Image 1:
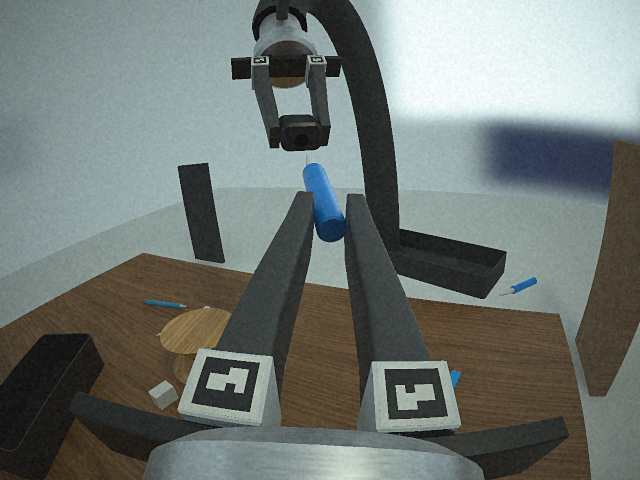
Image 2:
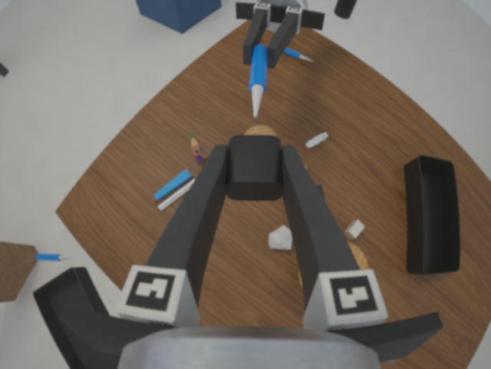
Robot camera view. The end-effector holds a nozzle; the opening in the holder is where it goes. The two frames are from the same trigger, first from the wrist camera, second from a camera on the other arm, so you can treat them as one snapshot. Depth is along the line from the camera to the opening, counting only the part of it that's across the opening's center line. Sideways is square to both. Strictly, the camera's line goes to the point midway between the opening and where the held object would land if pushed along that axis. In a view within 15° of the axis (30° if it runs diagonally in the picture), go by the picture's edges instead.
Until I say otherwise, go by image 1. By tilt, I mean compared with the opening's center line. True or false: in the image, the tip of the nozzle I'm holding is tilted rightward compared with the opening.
True
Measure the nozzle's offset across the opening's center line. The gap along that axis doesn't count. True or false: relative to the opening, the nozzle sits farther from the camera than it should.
True
